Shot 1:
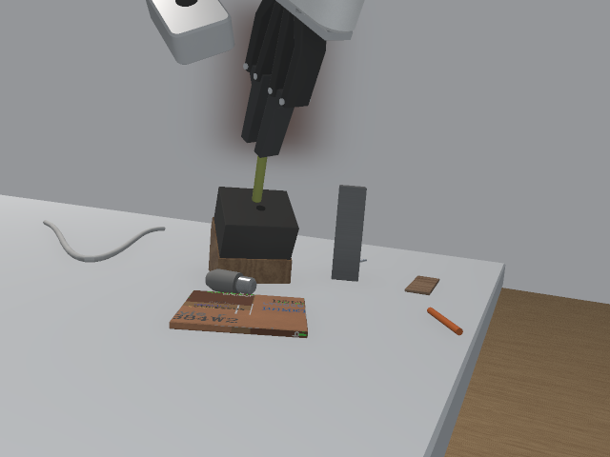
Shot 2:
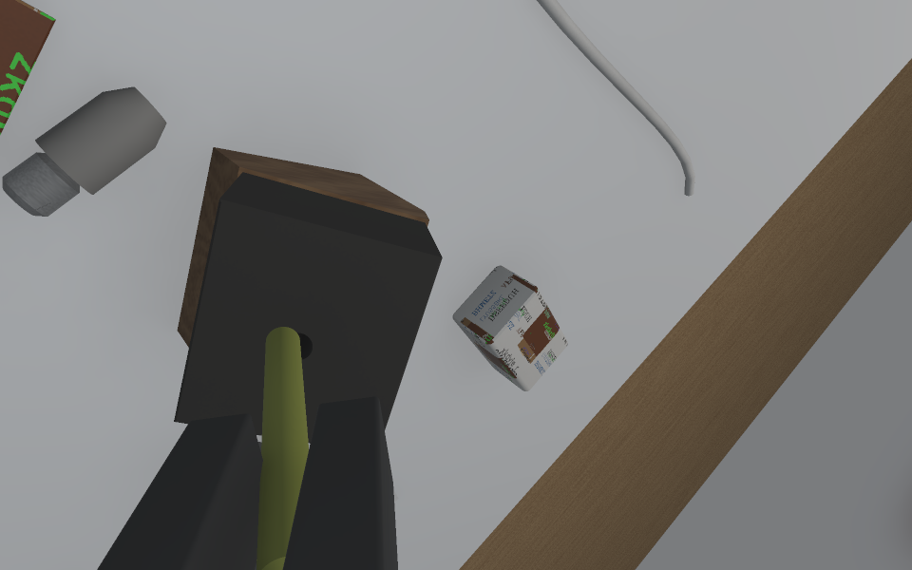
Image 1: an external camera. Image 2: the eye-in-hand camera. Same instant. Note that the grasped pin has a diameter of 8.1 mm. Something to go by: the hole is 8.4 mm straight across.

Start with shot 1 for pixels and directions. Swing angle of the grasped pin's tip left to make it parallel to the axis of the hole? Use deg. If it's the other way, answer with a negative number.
4

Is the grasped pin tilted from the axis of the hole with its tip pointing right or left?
right

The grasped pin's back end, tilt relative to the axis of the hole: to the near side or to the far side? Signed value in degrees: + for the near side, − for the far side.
-4

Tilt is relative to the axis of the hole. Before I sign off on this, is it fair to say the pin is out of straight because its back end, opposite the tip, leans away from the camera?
Yes

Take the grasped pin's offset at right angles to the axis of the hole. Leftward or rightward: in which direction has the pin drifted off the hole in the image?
Leftward

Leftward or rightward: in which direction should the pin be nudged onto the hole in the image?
Rightward

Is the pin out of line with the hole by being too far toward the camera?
Yes

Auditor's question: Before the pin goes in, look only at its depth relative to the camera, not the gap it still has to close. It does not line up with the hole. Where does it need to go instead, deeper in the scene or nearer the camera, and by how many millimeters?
Deeper in the scene, 6 mm
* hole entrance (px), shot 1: (260, 208)
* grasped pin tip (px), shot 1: (256, 201)
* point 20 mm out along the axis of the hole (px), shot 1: (264, 189)
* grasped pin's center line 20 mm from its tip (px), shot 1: (259, 180)
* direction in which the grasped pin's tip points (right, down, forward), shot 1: [-0.16, 0.84, 0.53]
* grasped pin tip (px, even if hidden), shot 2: (282, 339)
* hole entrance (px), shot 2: (296, 346)
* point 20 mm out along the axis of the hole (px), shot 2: (290, 384)
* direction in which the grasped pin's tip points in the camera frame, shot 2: [-0.28, -0.34, 0.90]
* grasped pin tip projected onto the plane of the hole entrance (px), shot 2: (286, 322)
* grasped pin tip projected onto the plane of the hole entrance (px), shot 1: (254, 210)

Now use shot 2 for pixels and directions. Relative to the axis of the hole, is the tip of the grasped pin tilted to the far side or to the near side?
far side

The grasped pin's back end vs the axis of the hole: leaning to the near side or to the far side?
near side

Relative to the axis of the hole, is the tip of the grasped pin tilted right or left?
left

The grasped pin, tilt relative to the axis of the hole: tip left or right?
left
